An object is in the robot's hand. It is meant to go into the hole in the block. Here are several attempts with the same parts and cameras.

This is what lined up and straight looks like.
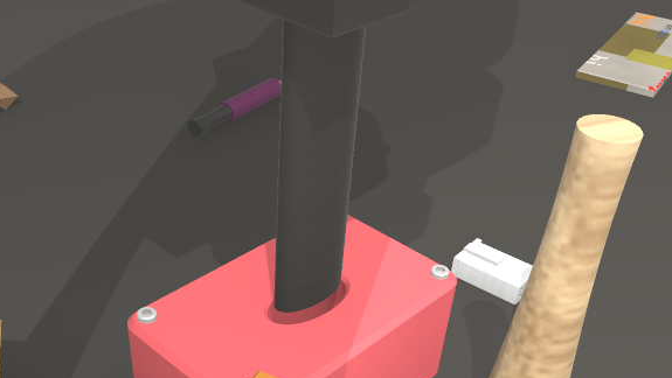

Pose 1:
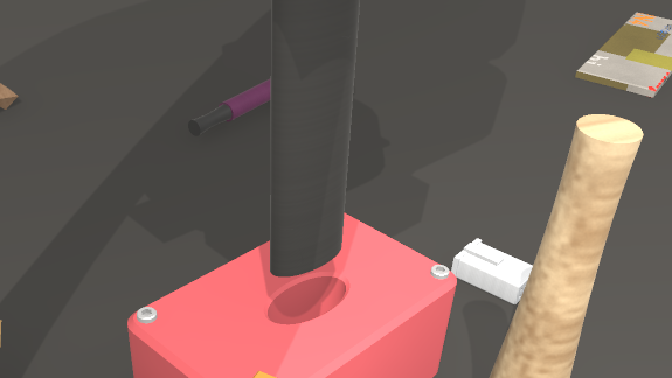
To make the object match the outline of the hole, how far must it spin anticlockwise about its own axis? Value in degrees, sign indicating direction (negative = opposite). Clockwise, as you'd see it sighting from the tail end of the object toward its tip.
+3

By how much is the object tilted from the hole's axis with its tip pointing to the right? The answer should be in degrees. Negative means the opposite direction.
+1
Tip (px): [306, 257]
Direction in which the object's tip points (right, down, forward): [-0.02, 0.77, 0.64]
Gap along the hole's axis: 13.2 mm

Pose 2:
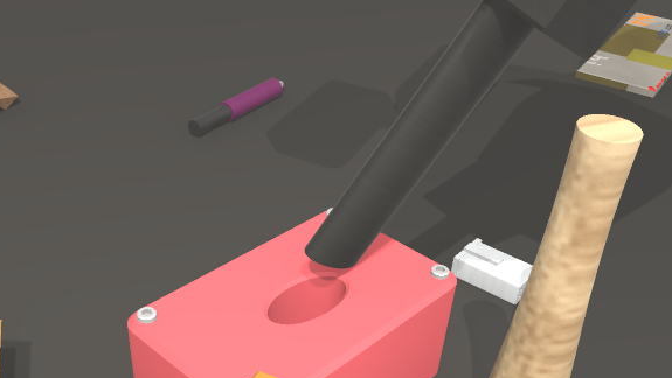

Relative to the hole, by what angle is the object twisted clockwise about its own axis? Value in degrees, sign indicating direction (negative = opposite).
+1

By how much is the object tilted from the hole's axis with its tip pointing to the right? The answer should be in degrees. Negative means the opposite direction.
-29
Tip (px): [331, 255]
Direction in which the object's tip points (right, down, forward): [-0.53, 0.72, 0.45]
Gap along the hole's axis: 5.6 mm

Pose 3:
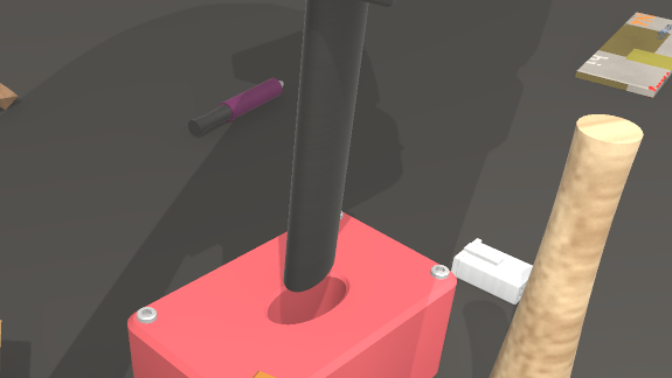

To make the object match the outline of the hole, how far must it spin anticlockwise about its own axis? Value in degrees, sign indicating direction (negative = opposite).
-20

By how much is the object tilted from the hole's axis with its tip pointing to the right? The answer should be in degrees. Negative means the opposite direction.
-2
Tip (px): [309, 266]
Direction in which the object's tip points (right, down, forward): [-0.07, 0.75, 0.66]
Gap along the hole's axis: 8.7 mm

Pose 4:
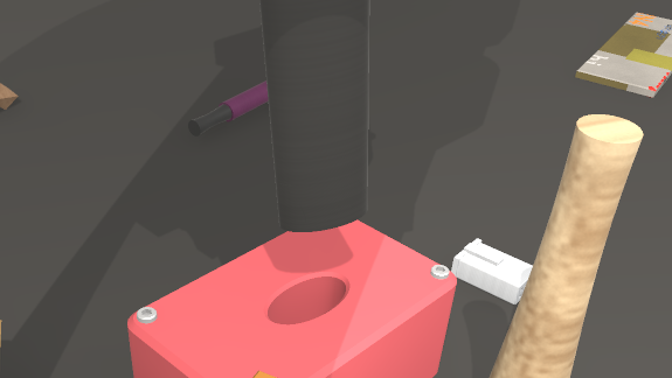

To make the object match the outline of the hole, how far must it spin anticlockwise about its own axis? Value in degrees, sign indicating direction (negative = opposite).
+30

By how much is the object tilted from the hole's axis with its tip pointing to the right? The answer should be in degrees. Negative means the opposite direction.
+5
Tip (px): [323, 216]
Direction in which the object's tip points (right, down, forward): [0.06, 0.71, 0.70]
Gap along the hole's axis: 22.9 mm

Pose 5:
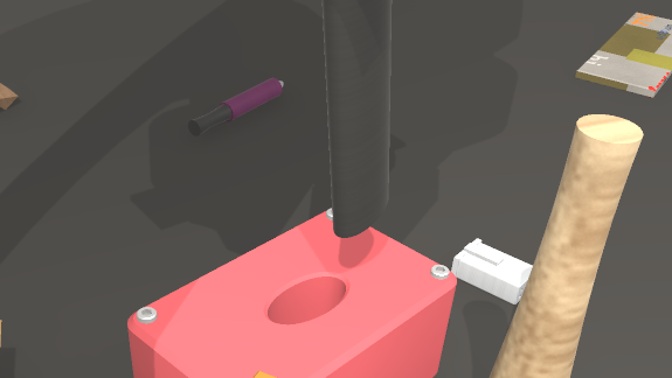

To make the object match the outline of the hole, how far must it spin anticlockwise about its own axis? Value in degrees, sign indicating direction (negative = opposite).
-13

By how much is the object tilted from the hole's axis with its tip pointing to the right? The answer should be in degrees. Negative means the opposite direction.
+6
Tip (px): [361, 211]
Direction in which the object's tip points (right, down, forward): [0.08, 0.69, 0.72]
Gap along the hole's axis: 21.3 mm

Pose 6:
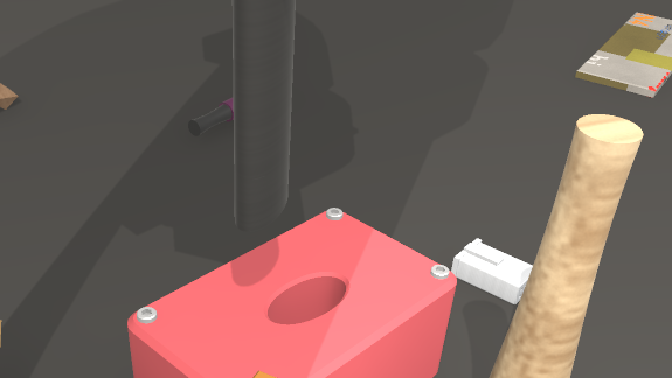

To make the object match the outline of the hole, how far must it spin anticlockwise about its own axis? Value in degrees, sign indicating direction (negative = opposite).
-26

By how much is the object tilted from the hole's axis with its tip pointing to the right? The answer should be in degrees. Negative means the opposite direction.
0
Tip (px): [261, 206]
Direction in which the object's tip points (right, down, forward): [-0.03, 0.76, 0.65]
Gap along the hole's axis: 28.6 mm

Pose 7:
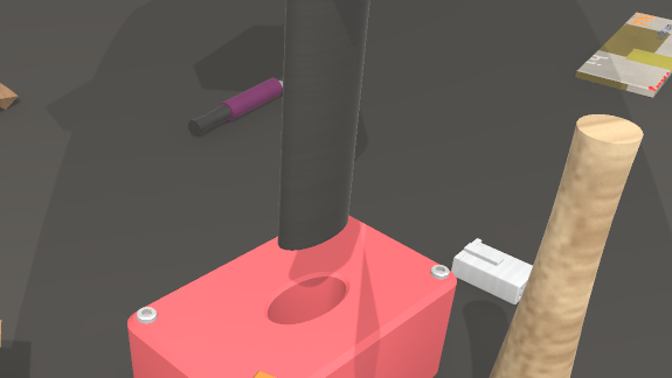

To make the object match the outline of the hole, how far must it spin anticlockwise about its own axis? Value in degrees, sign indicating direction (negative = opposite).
0

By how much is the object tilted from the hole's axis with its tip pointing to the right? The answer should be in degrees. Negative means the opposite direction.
0
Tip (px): [313, 230]
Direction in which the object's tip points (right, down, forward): [-0.04, 0.77, 0.64]
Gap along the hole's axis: 21.0 mm
